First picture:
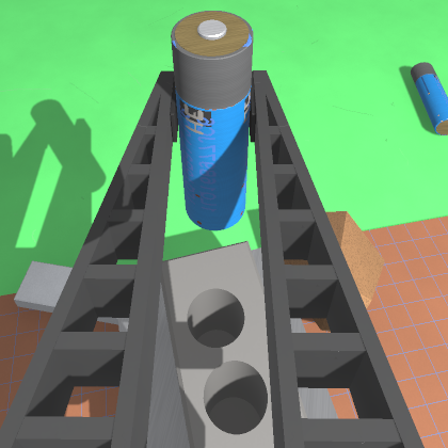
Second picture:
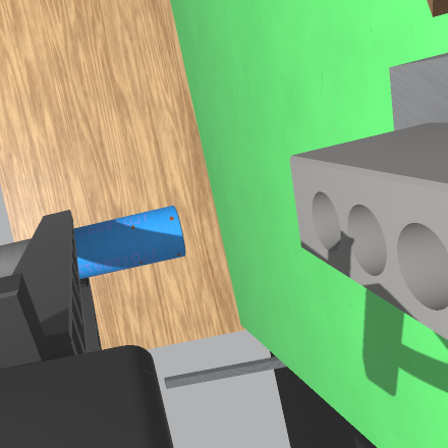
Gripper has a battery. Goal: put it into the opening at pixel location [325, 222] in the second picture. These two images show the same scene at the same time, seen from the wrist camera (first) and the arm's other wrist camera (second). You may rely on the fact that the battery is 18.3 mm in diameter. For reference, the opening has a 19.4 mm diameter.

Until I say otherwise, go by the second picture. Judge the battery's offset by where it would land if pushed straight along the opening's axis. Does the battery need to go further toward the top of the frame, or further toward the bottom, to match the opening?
Further toward the bottom

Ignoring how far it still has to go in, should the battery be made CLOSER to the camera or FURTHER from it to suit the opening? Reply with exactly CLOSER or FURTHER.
CLOSER

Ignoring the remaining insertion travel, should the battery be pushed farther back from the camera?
No.
